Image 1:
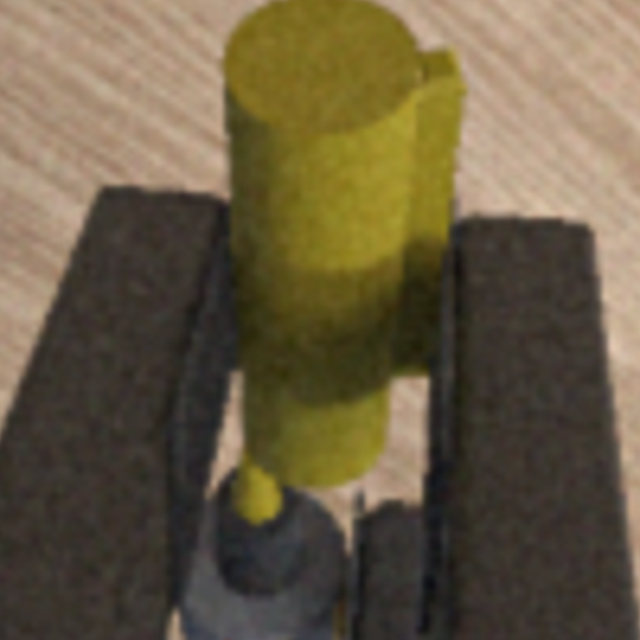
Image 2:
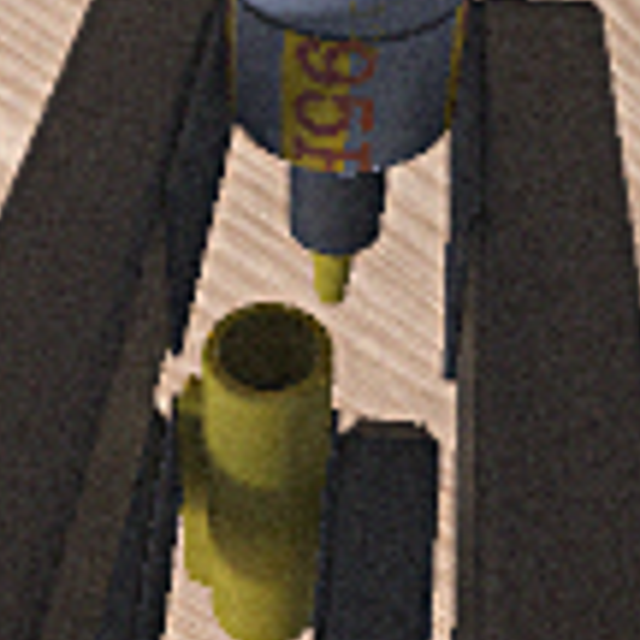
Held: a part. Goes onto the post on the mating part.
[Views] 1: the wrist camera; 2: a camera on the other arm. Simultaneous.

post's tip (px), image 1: (254, 455)
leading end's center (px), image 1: (314, 429)
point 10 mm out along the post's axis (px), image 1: (250, 387)
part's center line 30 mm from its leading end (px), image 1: (320, 142)
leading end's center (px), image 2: (268, 350)
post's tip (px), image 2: (330, 294)
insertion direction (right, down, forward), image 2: [0.03, -0.77, -0.63]
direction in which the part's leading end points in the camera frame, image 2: [0.03, -0.74, -0.67]
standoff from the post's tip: 6.0 mm
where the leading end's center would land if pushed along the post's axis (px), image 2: (269, 295)
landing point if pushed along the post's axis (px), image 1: (314, 468)

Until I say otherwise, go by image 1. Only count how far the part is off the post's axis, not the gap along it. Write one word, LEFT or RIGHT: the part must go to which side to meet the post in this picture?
LEFT

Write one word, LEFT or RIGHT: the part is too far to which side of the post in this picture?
RIGHT

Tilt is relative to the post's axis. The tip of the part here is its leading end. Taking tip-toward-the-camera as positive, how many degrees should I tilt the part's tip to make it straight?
-3 degrees

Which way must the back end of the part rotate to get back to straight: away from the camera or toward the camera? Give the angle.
Toward the camera, 3°

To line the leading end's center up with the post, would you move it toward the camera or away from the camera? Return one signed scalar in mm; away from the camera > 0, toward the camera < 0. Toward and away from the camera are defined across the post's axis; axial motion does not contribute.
1.2

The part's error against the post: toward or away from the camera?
Toward
